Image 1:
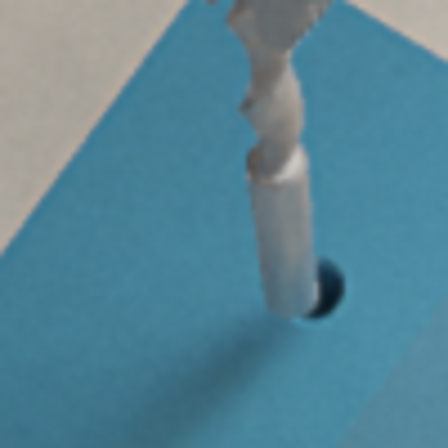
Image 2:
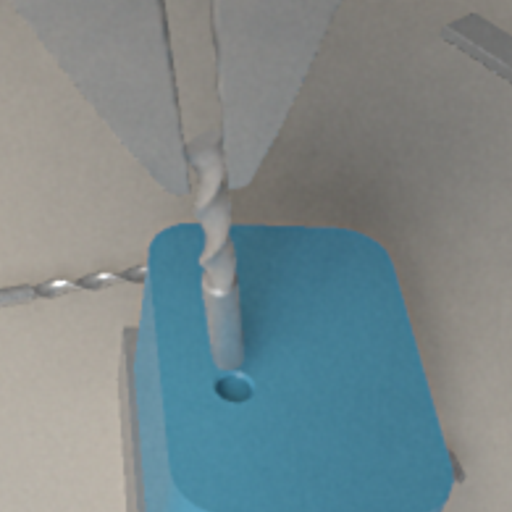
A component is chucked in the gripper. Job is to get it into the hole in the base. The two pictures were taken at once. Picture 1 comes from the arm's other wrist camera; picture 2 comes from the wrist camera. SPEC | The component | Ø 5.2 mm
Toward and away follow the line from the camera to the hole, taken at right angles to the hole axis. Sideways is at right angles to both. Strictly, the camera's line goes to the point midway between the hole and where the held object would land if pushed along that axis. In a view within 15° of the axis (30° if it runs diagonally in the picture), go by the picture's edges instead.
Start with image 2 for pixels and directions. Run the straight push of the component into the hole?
No. Tilt the component's rear end 8 deg right and 20 deg farther from the camera, pivoting on its leading end. Shift the component 2.0 mm right and 1.4 mm closer to the camera. Then guide it straight in.
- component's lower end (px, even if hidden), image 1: [291, 297]
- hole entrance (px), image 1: [312, 291]
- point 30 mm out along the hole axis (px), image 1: [177, 178]
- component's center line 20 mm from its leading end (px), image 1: [280, 200]
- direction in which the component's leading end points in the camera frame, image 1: [0.05, 0.39, 0.92]
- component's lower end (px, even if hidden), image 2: [228, 357]
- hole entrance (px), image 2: [234, 386]
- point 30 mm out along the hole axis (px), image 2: [264, 253]
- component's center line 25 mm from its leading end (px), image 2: [220, 285]
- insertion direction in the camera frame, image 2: [-0.14, 0.65, 0.74]
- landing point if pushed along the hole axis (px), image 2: [224, 378]
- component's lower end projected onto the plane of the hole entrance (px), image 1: [312, 313]
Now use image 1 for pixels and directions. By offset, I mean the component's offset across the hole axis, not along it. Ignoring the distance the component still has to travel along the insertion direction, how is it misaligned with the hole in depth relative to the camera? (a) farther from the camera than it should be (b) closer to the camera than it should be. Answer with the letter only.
b
